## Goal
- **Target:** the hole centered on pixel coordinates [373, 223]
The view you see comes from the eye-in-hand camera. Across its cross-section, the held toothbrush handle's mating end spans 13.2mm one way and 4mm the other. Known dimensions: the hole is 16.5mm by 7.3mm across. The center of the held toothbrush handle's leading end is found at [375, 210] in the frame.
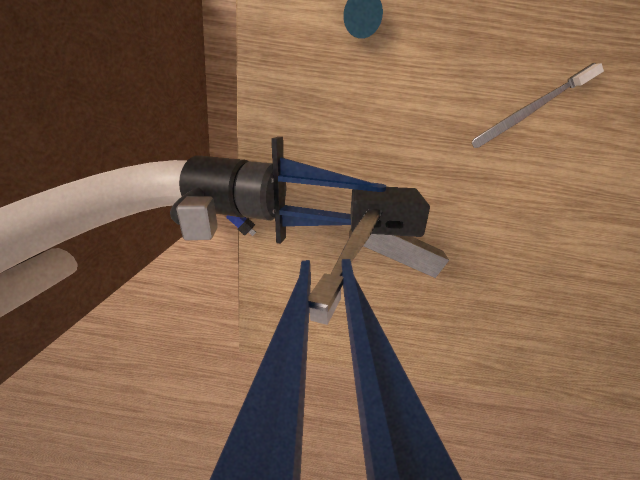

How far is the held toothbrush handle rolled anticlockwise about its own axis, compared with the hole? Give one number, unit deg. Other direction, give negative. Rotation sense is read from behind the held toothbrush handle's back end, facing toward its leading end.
4

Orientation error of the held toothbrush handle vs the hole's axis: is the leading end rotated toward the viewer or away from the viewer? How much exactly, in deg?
Away, 5 degrees

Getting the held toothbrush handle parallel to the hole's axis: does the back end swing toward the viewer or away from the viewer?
Away

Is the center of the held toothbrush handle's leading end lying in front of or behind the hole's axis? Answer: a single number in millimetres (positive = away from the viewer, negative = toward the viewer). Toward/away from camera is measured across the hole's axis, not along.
-12.2

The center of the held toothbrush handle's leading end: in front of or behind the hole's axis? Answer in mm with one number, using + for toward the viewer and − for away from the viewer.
12.2

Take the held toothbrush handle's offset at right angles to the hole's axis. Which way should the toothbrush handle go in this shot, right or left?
It should go left.

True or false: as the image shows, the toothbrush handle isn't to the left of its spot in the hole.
True

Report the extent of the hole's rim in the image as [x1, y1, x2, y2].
[363, 219, 382, 227]

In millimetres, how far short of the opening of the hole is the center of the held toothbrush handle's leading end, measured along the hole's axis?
1.7 mm

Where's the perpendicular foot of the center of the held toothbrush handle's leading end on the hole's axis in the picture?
[373, 224]

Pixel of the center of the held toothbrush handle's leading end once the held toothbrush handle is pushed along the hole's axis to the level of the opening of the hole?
[375, 209]

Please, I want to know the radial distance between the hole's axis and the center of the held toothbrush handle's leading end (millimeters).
13.1 mm
